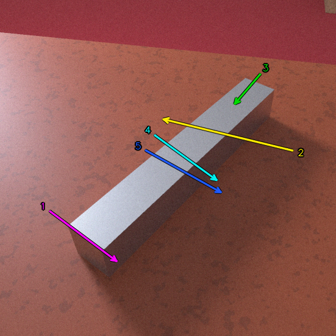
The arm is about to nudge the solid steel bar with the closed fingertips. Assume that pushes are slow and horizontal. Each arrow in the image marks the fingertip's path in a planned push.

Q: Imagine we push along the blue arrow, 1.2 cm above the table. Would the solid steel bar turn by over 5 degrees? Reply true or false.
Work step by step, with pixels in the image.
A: The push goes from [145, 150] to [220, 192].
In the image, it goes mostly right.
The center of mass is at [189, 160].
The push's line passes below the center of mass.
Pushing right, below the center of mass, turns it counterclockwise.
Answer: true
